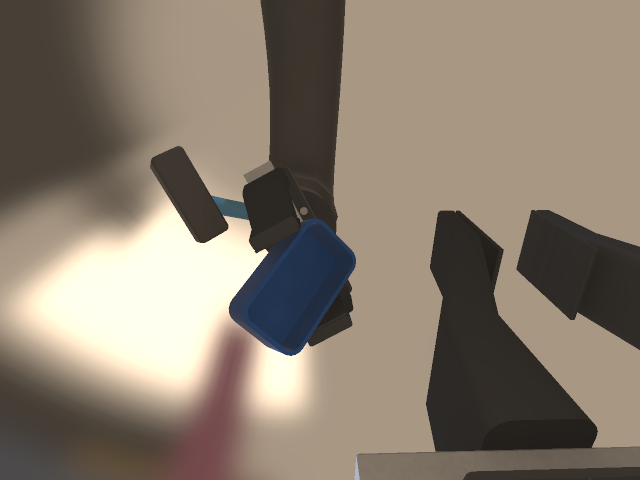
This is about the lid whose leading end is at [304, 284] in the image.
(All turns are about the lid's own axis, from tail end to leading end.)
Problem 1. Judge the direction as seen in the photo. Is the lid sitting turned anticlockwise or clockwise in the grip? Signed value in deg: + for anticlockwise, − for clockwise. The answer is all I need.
+18
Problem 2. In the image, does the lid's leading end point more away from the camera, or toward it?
Toward
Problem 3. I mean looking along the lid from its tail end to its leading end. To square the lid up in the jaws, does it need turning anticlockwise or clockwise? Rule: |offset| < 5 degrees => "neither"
Anticlockwise
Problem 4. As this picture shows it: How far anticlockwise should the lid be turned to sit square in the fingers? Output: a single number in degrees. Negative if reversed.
-18
